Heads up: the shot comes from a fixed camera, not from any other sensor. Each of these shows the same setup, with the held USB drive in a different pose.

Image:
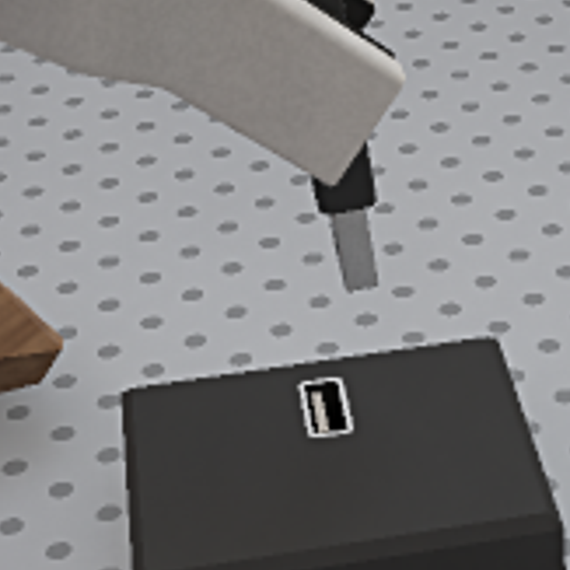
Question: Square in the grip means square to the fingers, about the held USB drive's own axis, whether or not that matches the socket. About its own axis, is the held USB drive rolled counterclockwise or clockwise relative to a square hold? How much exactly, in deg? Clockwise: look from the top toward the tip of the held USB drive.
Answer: 0 degrees
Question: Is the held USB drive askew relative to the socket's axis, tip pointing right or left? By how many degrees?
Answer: Right, 4 degrees
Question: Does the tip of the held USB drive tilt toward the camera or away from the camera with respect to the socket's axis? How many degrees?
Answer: Toward, 5 degrees
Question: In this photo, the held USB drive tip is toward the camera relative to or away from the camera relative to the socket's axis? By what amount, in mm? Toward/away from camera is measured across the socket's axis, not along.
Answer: Away, 0.2 mm
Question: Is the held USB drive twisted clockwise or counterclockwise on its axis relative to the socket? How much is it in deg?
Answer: 0 degrees
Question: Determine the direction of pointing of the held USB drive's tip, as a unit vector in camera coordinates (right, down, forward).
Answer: [0.11, 0.78, 0.62]

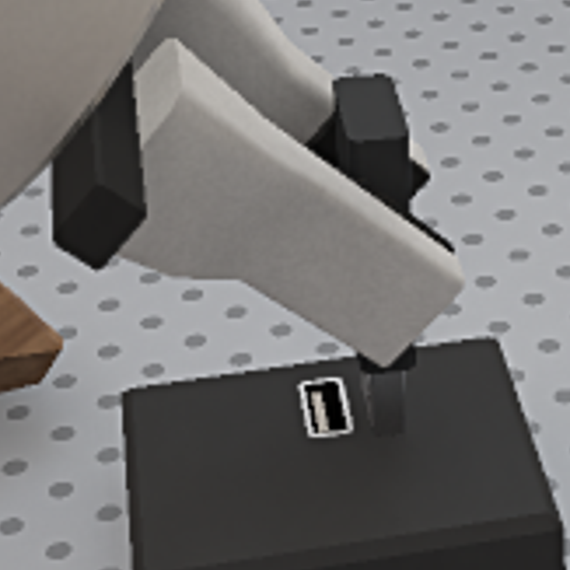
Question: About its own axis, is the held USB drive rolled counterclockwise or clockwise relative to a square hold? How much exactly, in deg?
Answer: 0 degrees
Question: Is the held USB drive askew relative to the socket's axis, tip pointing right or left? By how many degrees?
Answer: Left, 3 degrees
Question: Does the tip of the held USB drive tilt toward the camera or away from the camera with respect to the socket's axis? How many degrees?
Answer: Away, 2 degrees
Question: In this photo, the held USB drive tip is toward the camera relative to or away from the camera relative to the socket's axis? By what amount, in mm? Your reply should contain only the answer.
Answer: Toward, 3.6 mm
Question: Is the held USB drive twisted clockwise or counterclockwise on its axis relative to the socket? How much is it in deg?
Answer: 0 degrees
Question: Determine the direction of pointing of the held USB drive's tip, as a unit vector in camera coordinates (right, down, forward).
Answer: [-0.01, 0.71, 0.70]

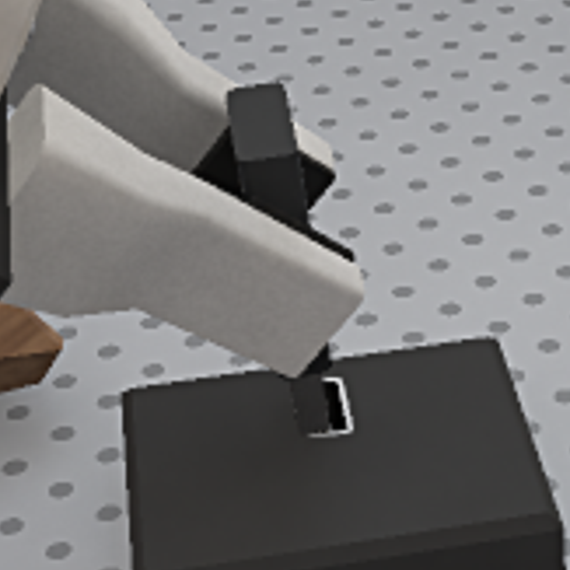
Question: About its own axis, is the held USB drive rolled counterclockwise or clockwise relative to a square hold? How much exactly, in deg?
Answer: 0 degrees
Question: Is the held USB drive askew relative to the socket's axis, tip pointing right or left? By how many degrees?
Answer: Right, 1 degree
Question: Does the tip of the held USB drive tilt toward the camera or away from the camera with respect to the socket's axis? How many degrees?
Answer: Away, 6 degrees
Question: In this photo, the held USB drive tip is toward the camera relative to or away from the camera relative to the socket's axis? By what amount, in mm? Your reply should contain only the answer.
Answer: Toward, 0.3 mm
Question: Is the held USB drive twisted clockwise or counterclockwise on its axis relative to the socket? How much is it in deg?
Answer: 0 degrees
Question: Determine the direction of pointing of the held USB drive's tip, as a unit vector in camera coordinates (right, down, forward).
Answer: [0.04, 0.66, 0.75]

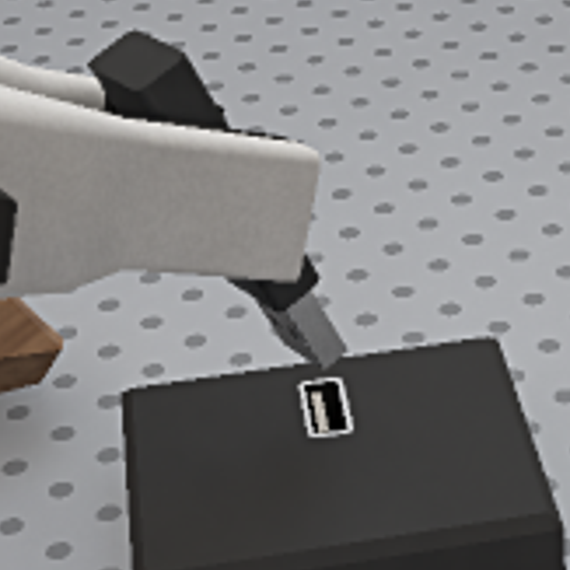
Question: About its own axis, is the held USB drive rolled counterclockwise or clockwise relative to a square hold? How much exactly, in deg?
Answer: 0 degrees
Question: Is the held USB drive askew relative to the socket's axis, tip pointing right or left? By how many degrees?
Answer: Right, 21 degrees
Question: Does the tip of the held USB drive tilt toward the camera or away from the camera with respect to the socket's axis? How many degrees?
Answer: Away, 1 degree
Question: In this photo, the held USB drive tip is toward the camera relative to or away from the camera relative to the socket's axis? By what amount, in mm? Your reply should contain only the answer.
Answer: Toward, 3.3 mm
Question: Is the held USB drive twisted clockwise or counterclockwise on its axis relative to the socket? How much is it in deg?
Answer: Counterclockwise, 25 degrees
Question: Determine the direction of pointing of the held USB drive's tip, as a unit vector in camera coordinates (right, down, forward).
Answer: [0.39, 0.63, 0.67]

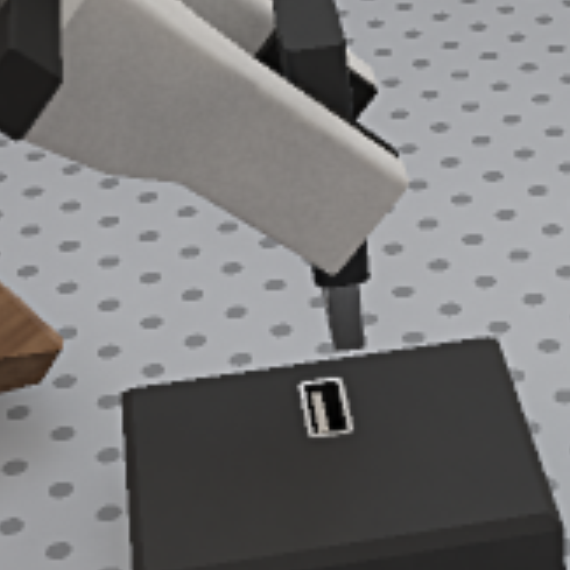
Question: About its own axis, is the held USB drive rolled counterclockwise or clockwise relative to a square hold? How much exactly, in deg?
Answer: 0 degrees
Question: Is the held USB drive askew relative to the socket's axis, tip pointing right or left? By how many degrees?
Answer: 0 degrees
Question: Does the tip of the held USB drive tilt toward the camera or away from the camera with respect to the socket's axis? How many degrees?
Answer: Away, 3 degrees
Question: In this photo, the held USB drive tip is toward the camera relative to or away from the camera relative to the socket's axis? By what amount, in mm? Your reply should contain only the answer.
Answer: Away, 6.4 mm
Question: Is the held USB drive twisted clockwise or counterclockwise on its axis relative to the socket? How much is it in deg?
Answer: 0 degrees
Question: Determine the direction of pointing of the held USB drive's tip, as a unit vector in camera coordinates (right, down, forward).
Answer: [0.03, 0.70, 0.72]

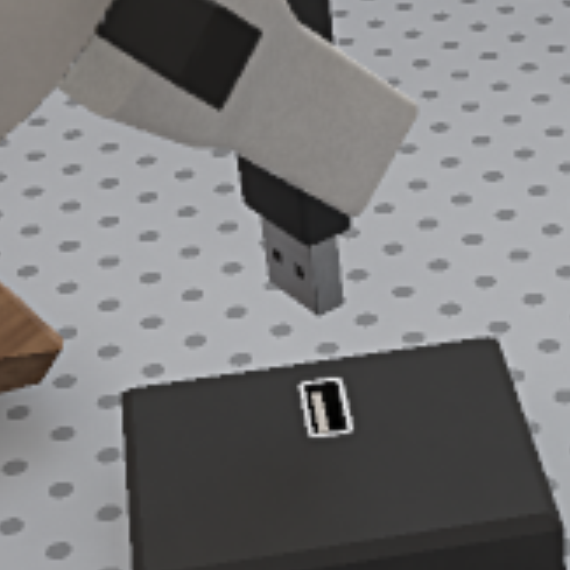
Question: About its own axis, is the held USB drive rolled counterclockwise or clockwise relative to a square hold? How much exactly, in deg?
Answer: 0 degrees
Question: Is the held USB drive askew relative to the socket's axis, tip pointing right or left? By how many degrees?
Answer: Left, 1 degree
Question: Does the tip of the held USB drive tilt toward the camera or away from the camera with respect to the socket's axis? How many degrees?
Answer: 0 degrees
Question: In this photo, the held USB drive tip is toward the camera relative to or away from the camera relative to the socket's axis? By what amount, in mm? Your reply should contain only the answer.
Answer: Away, 2.2 mm
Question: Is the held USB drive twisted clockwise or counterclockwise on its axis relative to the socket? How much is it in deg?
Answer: Counterclockwise, 29 degrees
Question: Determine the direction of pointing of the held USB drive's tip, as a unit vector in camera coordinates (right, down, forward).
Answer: [0.03, 0.73, 0.68]

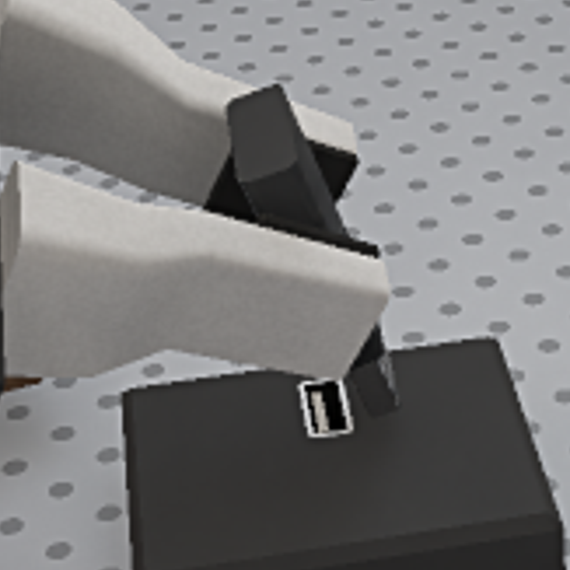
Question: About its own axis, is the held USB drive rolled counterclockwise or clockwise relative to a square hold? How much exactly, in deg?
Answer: 0 degrees
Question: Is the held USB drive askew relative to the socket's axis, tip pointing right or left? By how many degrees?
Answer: Right, 14 degrees
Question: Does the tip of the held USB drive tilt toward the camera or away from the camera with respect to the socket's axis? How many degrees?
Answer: Away, 11 degrees
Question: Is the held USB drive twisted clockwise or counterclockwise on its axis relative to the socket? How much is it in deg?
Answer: Clockwise, 2 degrees
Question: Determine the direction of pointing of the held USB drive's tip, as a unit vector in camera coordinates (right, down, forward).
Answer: [0.25, 0.54, 0.80]

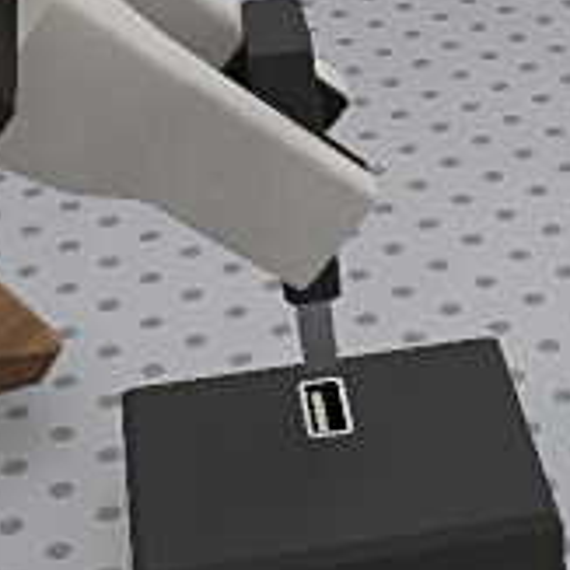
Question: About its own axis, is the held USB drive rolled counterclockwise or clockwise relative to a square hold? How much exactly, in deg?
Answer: 0 degrees
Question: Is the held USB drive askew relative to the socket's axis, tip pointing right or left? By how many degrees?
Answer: 0 degrees
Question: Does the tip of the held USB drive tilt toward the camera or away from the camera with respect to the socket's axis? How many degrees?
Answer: 0 degrees
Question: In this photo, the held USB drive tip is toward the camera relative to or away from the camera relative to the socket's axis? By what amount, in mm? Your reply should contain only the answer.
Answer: 0.0 mm
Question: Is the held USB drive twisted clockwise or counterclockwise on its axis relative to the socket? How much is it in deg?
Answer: 0 degrees
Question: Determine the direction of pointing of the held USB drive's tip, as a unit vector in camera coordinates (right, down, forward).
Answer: [0.04, 0.73, 0.68]
